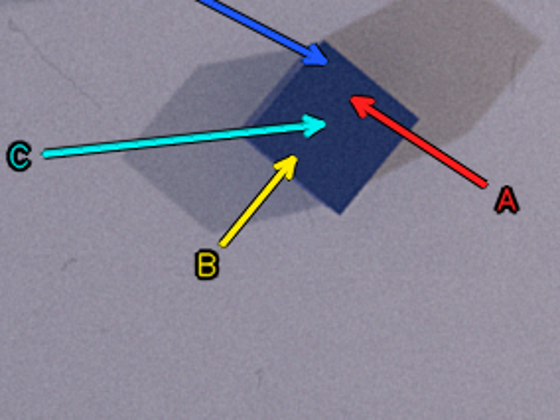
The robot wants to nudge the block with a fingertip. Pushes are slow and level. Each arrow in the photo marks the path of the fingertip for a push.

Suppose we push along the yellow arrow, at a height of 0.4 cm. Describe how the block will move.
It slides along with almost no turn.
